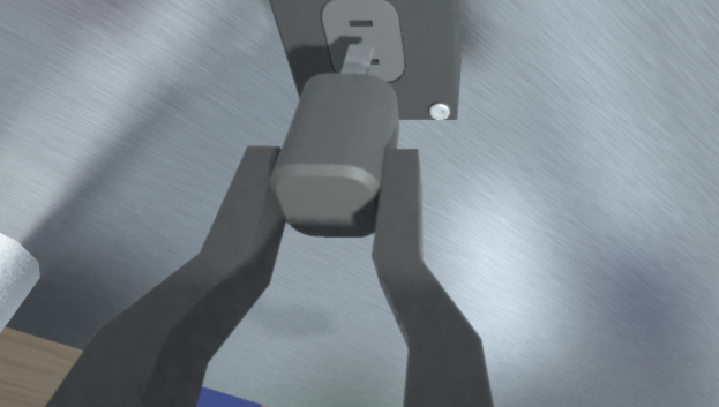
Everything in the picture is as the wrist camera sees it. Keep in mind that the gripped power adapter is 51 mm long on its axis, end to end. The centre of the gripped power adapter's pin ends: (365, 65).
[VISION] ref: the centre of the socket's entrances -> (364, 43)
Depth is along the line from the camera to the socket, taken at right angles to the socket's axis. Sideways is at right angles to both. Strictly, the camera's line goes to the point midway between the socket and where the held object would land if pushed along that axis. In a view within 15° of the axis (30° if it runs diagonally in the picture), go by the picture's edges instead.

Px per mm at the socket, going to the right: 3.5
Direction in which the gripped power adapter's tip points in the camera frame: [0.01, -0.73, 0.69]
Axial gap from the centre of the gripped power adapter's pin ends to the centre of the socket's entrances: 0.0106 m
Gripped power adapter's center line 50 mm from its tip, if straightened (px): (323, 198)
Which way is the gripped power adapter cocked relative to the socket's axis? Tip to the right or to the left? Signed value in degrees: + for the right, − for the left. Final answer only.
-2
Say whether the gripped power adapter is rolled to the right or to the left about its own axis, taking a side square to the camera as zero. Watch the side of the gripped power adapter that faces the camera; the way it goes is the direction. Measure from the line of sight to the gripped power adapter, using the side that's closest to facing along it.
Left
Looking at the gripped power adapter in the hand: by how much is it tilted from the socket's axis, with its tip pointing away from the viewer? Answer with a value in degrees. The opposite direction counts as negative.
-2
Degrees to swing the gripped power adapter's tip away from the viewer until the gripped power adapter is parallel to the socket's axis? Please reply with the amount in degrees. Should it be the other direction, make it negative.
+2
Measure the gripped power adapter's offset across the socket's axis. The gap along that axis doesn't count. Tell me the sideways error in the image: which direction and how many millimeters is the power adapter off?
Right, 2.0 mm
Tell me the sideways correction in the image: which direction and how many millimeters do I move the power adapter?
Left, 2.0 mm
